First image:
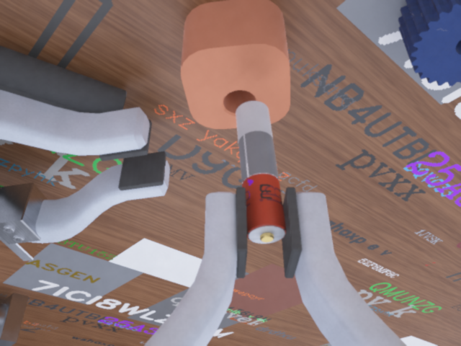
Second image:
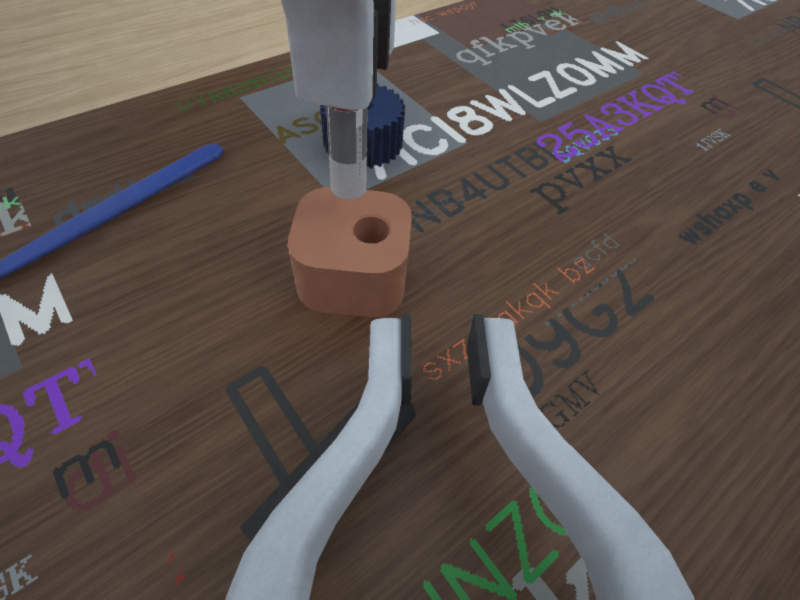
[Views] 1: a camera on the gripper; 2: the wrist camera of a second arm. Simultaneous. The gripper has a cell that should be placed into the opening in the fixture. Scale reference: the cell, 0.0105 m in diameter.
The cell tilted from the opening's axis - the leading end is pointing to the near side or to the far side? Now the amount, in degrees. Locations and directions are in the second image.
near side, 3°
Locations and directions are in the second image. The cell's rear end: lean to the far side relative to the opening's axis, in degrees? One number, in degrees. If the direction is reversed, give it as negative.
3
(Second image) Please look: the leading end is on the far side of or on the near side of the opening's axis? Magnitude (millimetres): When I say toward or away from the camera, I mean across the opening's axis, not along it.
far side, 5.4 mm
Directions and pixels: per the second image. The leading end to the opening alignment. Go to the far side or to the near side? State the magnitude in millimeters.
near side, 5.4 mm
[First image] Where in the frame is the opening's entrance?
[239, 103]
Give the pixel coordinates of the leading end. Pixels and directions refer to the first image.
[252, 111]
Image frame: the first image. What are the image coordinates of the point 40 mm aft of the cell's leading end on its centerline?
[265, 221]
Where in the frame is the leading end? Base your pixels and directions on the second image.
[348, 188]
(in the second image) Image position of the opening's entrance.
[371, 228]
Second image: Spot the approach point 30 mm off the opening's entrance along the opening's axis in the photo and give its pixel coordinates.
[372, 148]
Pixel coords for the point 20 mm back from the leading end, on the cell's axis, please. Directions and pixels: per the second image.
[347, 128]
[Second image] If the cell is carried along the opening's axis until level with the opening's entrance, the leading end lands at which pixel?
[349, 216]
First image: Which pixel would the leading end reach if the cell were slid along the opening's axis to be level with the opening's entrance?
[250, 86]
